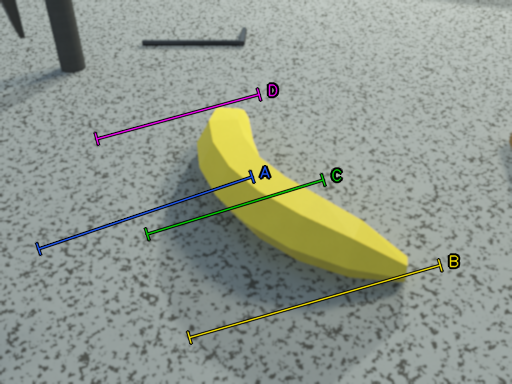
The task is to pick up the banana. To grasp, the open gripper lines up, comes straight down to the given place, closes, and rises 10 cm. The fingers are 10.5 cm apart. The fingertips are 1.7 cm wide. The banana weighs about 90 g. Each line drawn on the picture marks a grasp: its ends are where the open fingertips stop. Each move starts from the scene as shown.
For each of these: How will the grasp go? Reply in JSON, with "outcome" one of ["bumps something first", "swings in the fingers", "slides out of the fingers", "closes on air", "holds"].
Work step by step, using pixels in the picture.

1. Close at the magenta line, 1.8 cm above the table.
Open fingertips: (96, 138) and (259, 94)
Way in: clear.
The fingers overlap it by 0.3 cm from their tips.
They meet a corner or a slope.
That's too steep for friction to hold.
Answer: {"outcome": "slides out of the fingers"}

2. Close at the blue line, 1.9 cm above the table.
Open fingertips: (38, 248) and (252, 176)
Way in: a finger hits the banana at (254, 159).
Answer: {"outcome": "bumps something first"}
